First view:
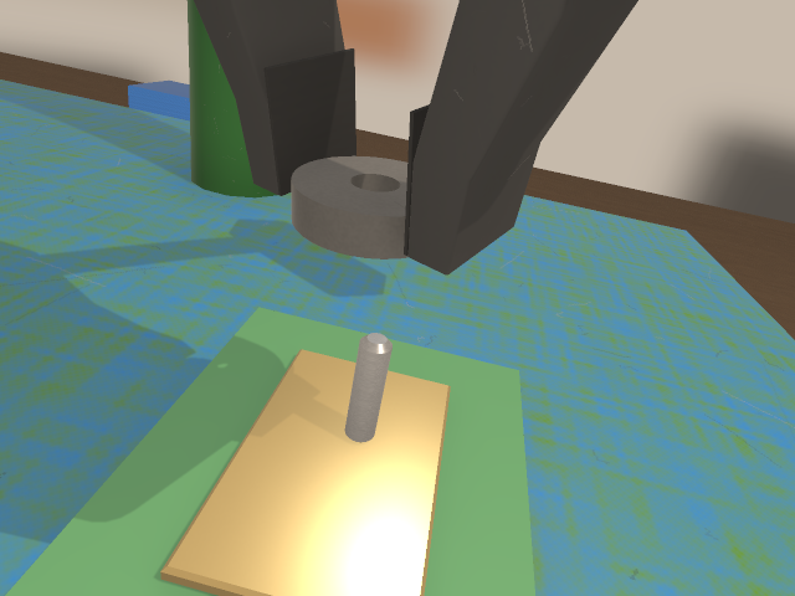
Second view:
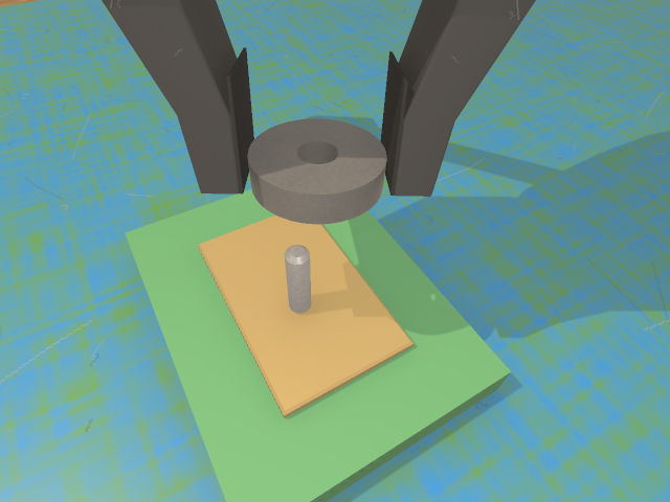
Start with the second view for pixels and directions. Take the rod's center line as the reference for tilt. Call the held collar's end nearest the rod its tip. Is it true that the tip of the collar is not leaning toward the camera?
No
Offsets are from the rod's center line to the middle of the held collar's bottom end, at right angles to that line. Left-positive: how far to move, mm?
6 mm
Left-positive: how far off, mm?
-6 mm
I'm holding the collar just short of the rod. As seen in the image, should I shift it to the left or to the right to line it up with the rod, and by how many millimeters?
To the left, 6 mm
